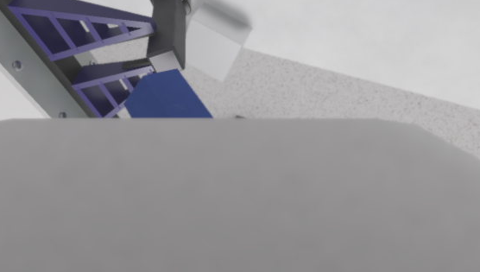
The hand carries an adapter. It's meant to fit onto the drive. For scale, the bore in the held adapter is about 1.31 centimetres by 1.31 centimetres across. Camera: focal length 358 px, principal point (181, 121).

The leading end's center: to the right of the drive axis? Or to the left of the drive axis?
Left
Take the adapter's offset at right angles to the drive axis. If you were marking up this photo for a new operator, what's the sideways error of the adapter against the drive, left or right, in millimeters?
Left, 2.4 mm
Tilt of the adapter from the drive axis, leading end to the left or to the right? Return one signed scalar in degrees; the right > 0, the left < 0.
-28.9
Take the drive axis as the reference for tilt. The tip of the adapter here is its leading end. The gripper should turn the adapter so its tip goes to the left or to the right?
So the tip goes to the right.
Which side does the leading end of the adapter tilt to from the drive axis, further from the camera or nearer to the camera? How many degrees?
Nearer, 2.2°
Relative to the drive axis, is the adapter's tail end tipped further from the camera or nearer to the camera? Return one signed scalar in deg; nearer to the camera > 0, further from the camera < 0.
-2.2
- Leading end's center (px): (156, 95)
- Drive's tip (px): (165, 64)
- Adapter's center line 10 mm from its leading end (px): (168, 113)
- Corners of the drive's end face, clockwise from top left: (148, 57), (172, 49), (182, 70), (159, 77)
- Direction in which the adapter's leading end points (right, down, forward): [-0.46, -0.70, 0.55]
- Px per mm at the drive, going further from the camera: 2.0
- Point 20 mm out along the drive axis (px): (163, 97)
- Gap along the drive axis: 19.7 mm
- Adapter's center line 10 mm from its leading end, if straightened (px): (154, 114)
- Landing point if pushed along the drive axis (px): (159, 62)
